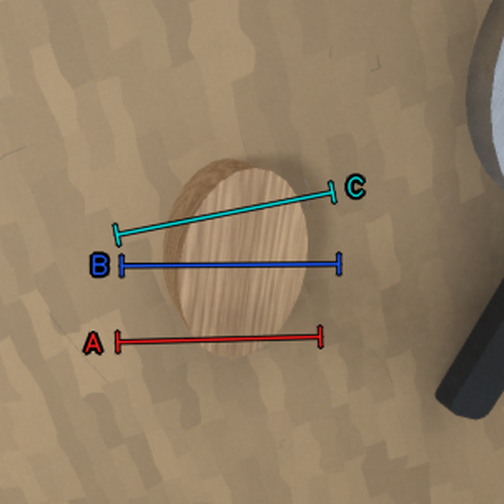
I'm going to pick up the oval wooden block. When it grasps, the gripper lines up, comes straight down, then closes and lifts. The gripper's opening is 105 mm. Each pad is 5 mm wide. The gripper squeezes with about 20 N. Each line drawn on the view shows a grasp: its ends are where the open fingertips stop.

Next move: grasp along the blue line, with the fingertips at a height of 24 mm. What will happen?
It's held firmly, and lifts cleanly.
